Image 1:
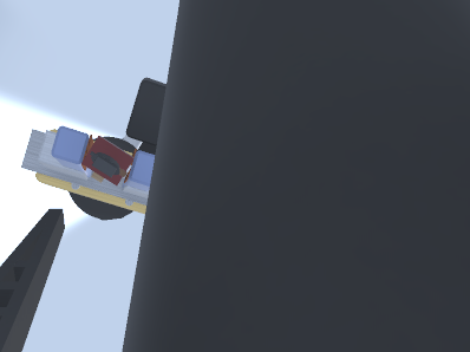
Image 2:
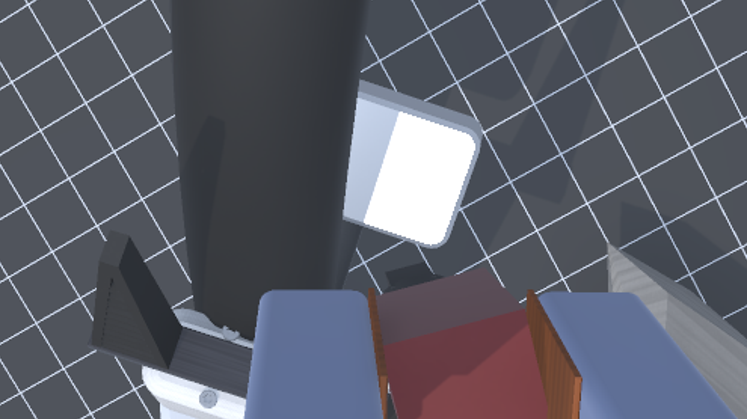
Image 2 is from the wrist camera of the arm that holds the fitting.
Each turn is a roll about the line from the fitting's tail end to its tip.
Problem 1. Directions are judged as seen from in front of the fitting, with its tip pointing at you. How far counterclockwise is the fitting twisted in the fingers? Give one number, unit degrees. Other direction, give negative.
-15

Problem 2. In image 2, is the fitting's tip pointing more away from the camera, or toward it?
away
